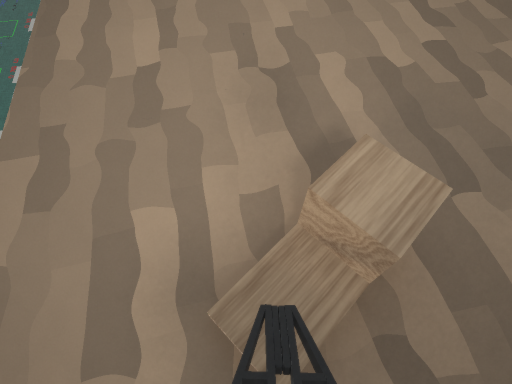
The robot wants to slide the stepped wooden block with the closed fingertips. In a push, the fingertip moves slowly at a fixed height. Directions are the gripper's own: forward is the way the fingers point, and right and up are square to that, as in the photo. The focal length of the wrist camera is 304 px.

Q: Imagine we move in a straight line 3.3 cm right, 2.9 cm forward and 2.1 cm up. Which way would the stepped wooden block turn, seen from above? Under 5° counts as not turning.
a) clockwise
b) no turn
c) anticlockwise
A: b

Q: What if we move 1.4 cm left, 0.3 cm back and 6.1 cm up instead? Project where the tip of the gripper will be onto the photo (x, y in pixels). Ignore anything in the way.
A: [242, 150]

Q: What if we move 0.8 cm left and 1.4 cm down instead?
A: [255, 335]

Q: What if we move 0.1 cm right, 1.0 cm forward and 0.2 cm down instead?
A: [278, 295]
